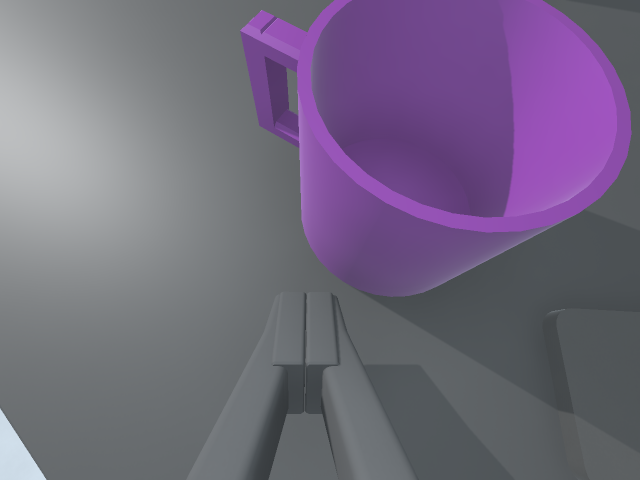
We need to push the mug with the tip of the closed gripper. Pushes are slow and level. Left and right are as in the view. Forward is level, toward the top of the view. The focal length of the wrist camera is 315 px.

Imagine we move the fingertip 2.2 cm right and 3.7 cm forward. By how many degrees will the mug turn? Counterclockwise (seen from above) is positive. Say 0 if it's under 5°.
0
